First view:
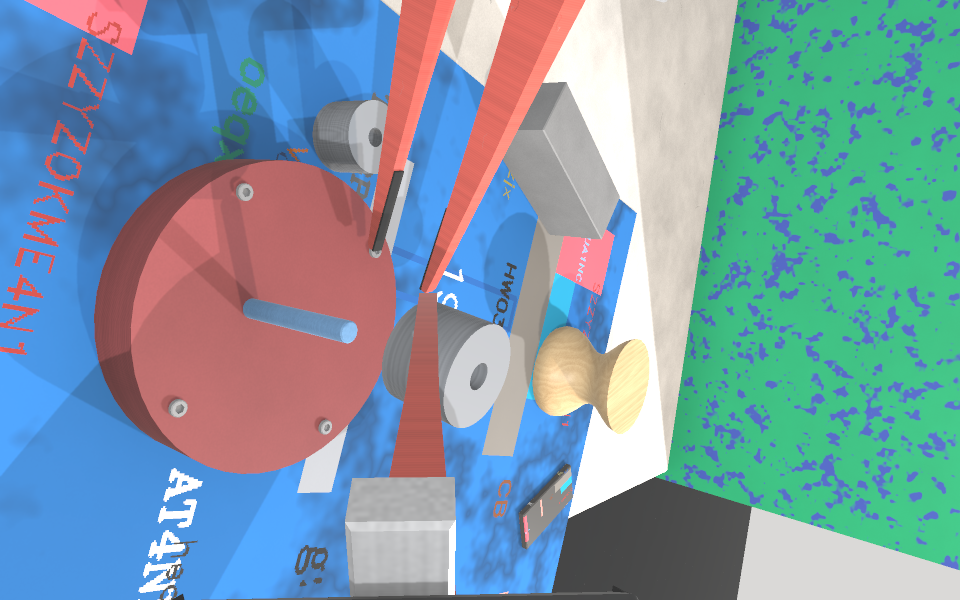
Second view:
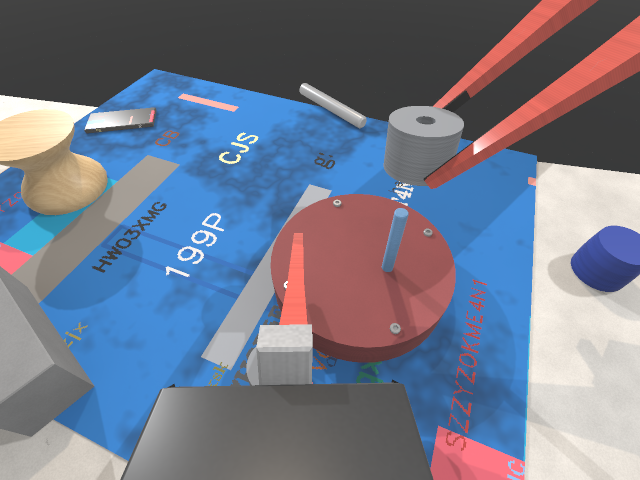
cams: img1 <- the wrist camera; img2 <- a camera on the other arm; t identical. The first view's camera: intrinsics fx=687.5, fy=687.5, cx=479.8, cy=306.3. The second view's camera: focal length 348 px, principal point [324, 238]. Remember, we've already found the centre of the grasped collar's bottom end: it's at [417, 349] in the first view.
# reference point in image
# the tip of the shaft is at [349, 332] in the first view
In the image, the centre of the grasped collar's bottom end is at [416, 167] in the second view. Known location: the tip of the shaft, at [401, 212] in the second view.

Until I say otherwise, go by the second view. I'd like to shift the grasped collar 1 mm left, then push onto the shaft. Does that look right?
No. Swing the grasped collar's tail end 3.8° right and 8.2° toward the camera, pivoting on its leading end. Then make that move, and guide it straight on.
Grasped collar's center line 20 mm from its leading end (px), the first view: [476, 375]
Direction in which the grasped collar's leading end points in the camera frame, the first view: [-0.80, -0.29, 0.53]
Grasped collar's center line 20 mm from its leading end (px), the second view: [425, 122]
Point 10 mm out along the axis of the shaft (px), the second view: [405, 197]
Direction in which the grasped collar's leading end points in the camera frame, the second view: [0.01, 0.74, 0.68]
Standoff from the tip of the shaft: 28 mm
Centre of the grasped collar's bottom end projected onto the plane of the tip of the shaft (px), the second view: [404, 212]
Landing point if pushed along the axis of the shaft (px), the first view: [346, 332]
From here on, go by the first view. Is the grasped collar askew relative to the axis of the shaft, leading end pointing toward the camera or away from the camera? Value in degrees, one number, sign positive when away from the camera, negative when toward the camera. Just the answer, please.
-4.3
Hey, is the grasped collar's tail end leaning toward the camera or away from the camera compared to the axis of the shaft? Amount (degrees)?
Away, 4.3°
